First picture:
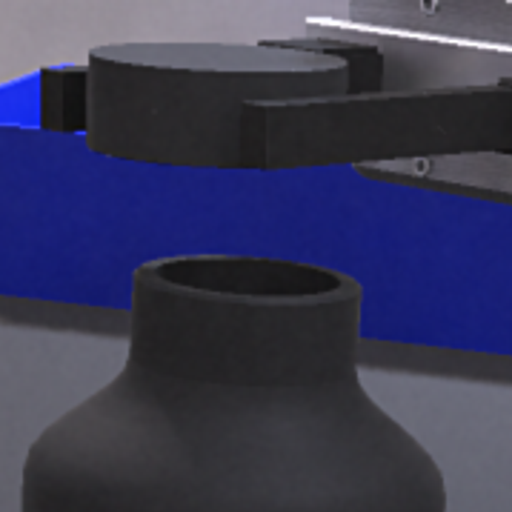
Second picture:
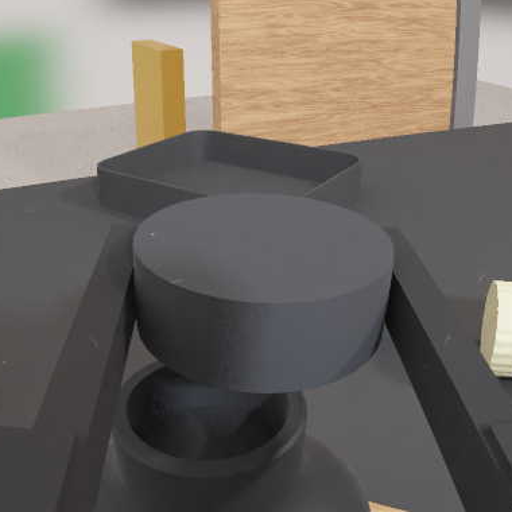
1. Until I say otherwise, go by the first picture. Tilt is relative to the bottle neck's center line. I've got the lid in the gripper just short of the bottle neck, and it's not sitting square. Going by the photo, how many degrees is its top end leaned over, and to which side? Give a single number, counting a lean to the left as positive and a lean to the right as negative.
2°
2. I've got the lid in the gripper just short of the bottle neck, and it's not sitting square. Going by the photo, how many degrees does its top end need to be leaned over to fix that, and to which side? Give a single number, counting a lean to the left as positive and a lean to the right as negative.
-2°
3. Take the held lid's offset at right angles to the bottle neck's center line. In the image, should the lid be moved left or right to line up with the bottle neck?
Right
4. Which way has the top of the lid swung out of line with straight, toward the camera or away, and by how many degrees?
Away from the camera, 2°
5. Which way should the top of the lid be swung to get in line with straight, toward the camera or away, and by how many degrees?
Toward the camera, 2°
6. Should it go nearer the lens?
Yes
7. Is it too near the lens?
No
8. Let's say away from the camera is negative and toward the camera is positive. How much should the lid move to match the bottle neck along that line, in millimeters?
+8 mm
